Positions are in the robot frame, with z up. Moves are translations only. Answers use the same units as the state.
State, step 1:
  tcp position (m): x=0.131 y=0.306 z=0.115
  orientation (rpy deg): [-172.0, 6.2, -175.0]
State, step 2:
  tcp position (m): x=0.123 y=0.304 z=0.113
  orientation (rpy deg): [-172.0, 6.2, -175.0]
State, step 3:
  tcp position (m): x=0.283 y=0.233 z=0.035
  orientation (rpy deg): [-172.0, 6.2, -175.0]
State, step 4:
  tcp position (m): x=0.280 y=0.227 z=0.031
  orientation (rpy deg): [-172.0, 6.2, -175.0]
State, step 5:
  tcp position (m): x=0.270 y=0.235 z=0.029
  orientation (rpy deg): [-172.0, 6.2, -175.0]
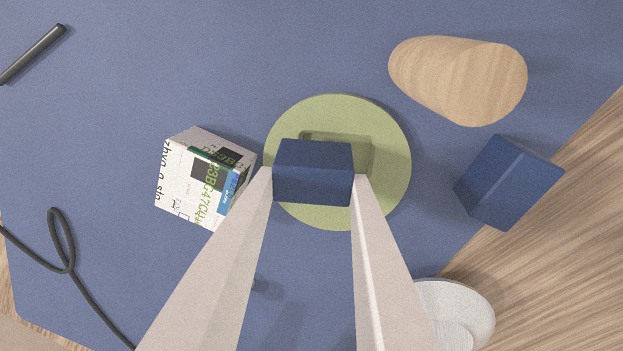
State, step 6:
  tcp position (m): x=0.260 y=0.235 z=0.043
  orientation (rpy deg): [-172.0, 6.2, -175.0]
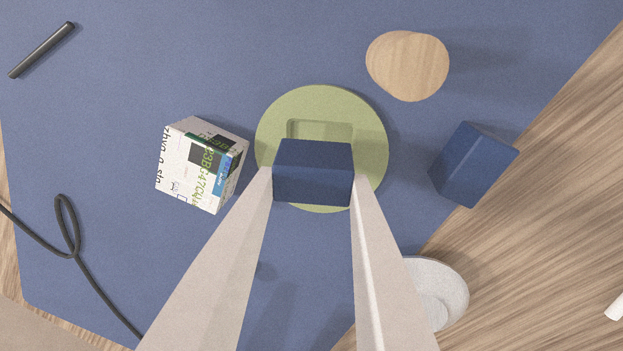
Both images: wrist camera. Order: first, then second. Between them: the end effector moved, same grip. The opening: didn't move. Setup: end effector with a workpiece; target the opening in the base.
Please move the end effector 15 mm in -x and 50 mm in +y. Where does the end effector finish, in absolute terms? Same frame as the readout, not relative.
x=0.245 y=0.285 z=0.043
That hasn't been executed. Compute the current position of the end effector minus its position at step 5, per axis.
x=-0.010 y=0.000 z=0.014
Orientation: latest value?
[-172.0, 6.2, -175.0]
